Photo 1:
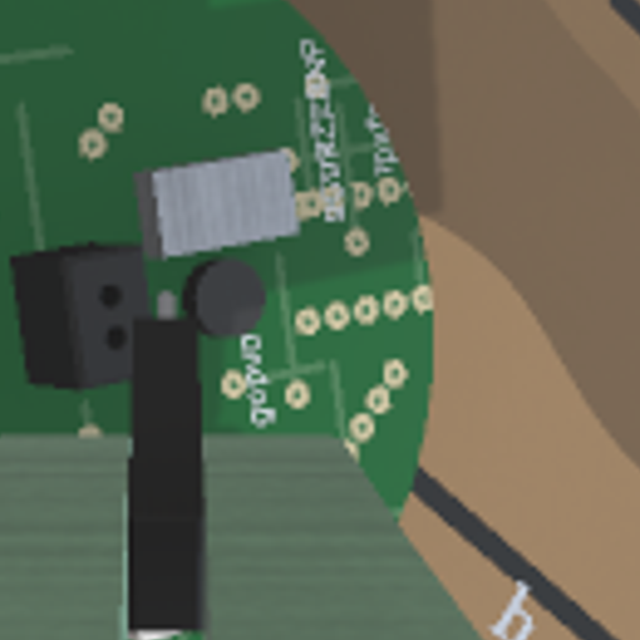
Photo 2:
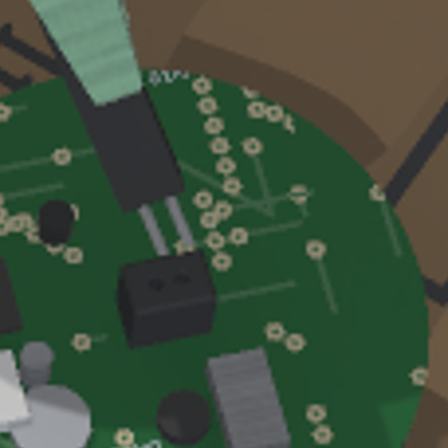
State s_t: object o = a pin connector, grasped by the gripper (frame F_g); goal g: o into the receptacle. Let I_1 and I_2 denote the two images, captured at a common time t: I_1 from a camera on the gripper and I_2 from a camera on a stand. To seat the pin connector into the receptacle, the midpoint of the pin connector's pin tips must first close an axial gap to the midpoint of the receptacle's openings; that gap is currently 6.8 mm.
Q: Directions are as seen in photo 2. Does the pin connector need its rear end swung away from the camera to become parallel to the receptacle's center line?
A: no

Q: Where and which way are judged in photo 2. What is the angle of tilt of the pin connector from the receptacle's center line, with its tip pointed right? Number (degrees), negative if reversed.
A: 26

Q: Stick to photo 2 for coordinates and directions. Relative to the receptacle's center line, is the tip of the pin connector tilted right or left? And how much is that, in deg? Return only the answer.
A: right, 26 deg
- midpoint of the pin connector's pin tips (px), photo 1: [166, 320]
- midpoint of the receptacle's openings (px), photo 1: [113, 317]
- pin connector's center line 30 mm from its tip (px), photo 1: [166, 567]
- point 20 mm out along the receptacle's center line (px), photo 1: [281, 329]
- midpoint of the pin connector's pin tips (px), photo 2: [176, 248]
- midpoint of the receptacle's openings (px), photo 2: [169, 280]
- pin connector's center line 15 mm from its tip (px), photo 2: [123, 126]
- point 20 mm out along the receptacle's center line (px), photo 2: [187, 182]
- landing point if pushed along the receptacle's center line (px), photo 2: [170, 280]
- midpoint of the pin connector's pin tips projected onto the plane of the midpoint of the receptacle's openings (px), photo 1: [113, 316]

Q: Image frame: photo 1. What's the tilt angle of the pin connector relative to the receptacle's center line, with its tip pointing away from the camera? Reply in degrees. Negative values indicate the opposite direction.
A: 26

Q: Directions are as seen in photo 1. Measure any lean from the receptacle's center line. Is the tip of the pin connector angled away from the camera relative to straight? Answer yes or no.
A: yes
